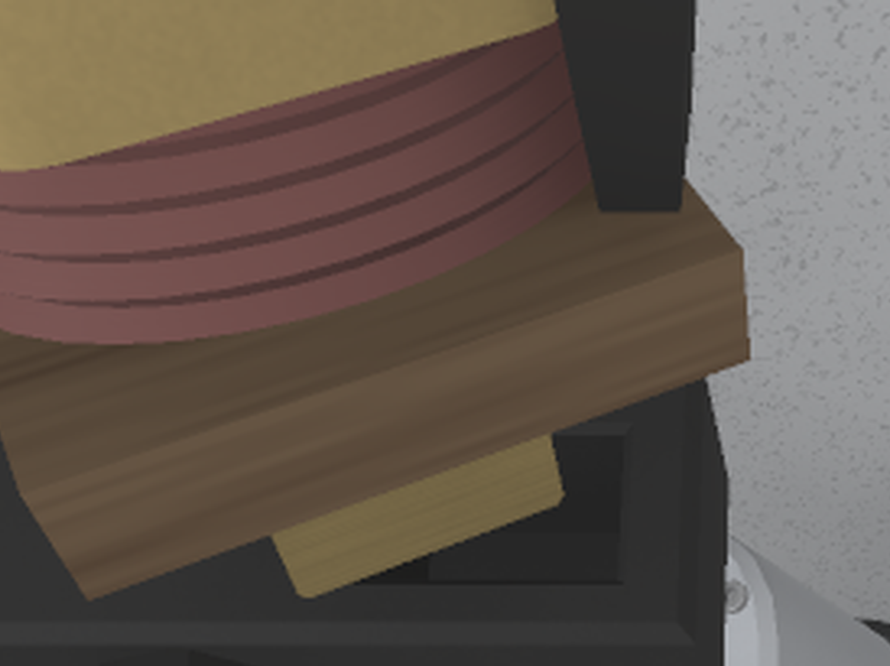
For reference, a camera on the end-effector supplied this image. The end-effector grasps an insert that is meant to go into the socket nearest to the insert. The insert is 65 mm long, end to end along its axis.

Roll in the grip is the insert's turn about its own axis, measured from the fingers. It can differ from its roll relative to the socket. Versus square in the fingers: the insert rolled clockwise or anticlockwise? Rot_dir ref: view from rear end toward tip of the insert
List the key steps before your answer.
Across its tip, its midline runs from (285, 548) to (529, 458)
Square in the fingers, that would run from (282, 502) to (538, 502)
So it's rolled about 29° anticlockwise
Answer: Anticlockwise

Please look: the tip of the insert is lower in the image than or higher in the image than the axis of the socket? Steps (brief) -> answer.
Tip at (410, 502), socket at (486, 502)
Gap along the axis ≈ 4.5 mm
Pushed straight in, it lands at (423, 520)
Its miss has a component of 18.1 px toward the bottom of the picture
Scale that way ≈ 9.04 px/mm
Offset = 18.1 / 9.04 = 2.0 mm
Answer: Lower

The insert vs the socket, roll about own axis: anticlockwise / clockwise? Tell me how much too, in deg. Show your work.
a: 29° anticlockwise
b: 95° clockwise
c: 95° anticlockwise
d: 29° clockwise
Across its tip, its midline runs from (285, 548) to (529, 458)
Matched to the socket, that would run from (282, 501) to (538, 503)
So it's rolled about 29° anticlockwise
Answer: a

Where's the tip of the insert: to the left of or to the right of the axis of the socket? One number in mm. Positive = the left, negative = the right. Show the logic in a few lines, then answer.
Tip at (410, 502), socket at (486, 502)
Gap along the axis ≈ 4.5 mm
Pushed straight in, it lands at (423, 520)
Its miss has a component of 61.8 px to the left
Scale that way ≈ 9.73 px/mm
Offset = 61.8 / 9.73 = 6.4 mm
Answer: +6.4

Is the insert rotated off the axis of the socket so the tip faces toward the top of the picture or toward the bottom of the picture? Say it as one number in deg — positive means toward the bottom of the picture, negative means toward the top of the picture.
+20

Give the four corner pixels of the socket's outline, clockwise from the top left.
(360, 431), (623, 431), (616, 575), (346, 575)

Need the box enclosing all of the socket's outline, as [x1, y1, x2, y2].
[346, 431, 623, 575]

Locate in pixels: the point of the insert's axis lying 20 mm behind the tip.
(355, 341)
